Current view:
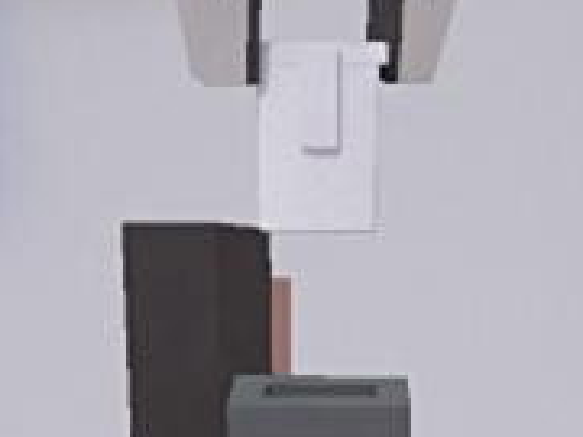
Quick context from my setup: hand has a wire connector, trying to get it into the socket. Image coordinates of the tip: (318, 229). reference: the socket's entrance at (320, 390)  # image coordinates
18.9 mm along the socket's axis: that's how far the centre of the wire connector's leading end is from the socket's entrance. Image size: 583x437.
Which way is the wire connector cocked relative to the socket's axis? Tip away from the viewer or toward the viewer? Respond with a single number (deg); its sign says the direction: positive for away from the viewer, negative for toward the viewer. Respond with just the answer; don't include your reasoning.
0
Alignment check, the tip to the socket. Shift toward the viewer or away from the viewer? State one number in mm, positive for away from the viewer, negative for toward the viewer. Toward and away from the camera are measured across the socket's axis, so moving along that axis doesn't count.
0.0
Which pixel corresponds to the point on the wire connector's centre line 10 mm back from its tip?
(318, 136)
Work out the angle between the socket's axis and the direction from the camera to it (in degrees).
74
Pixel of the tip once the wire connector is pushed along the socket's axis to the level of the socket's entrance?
(319, 390)
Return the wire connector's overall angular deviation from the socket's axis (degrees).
0
